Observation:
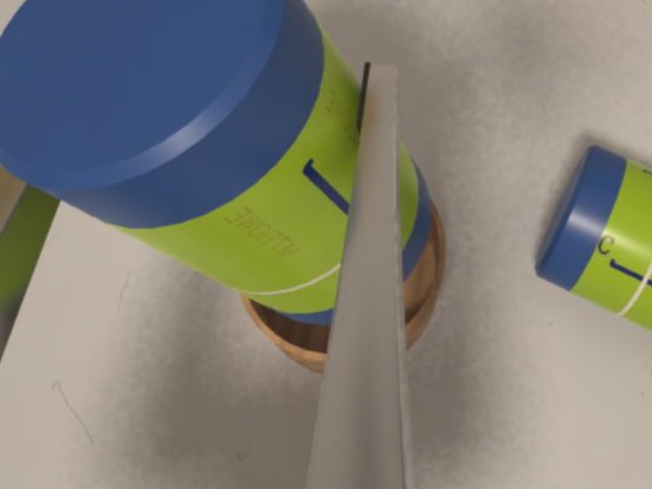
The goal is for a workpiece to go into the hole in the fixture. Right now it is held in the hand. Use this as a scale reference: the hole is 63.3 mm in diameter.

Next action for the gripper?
Swing the workpiece's top 18 deg right and 3 deg down in the image, pivoting on its leading end. Then push it straight in.
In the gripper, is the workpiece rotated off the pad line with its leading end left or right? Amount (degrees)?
right, 12 deg
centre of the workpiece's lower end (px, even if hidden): (339, 225)
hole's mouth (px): (342, 250)
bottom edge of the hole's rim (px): (332, 354)
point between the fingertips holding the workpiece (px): (235, 73)
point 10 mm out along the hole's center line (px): (340, 241)
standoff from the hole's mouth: 37.0 mm
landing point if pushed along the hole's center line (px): (347, 258)
